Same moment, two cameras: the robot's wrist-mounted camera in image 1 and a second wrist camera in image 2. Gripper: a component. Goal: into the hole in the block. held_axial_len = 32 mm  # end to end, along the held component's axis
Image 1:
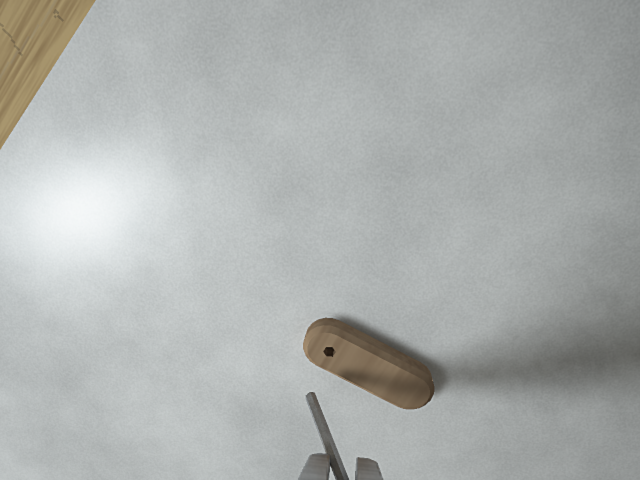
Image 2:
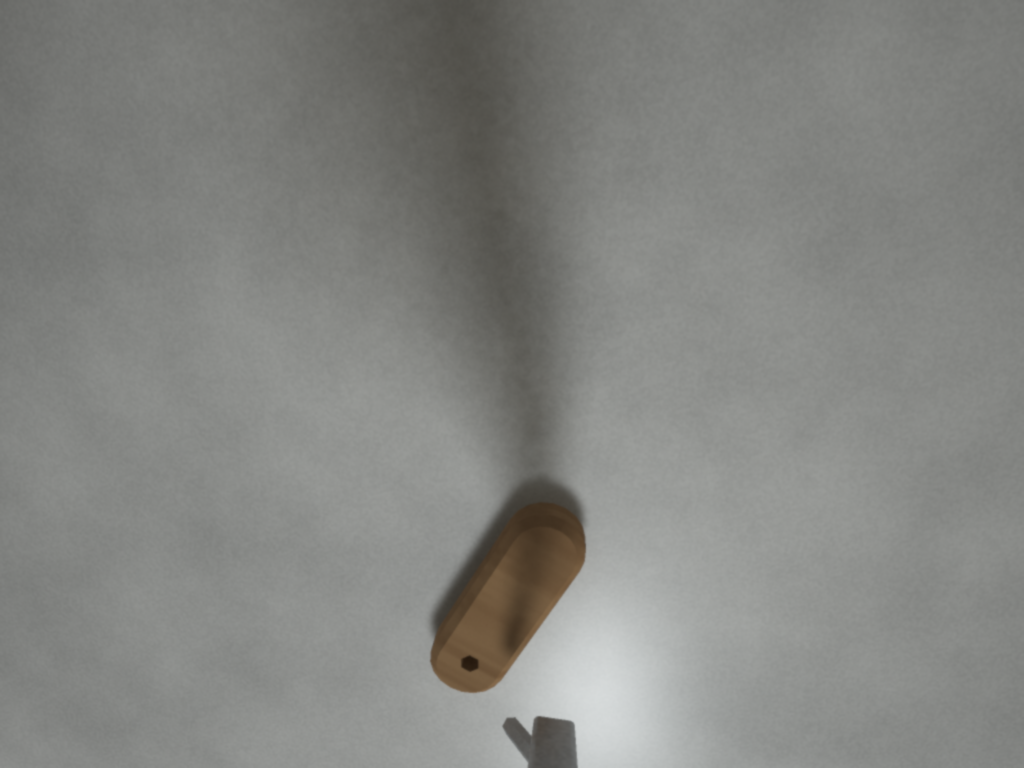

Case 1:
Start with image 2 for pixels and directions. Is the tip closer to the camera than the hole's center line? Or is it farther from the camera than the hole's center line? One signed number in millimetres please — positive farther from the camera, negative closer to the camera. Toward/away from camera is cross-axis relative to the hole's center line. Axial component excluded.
4.5

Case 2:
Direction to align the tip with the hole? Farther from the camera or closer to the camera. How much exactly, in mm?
4.5 mm closer

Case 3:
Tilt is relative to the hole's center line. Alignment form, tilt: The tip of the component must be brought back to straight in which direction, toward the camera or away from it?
The tip must be brought back 29.6° toward the camera.

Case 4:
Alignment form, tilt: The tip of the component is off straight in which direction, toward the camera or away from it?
The tip is off straight by 29.6° away from the camera.

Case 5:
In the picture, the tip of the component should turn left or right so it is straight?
right

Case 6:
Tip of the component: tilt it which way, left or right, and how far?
16.4° to the right
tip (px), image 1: (309, 394)
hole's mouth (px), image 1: (329, 351)
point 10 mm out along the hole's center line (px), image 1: (326, 370)
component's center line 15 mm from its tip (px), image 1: (327, 439)
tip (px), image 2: (510, 725)
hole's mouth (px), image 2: (469, 663)
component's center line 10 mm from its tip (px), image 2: (525, 743)
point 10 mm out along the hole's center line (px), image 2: (462, 699)
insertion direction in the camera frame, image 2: [0.09, -0.29, 0.95]
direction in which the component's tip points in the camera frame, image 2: [-0.27, 0.16, 0.95]
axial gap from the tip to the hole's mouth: 9.7 mm
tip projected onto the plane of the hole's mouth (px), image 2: (514, 689)
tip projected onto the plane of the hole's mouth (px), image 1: (313, 375)

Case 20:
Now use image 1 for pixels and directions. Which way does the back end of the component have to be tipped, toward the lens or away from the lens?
Toward the lens
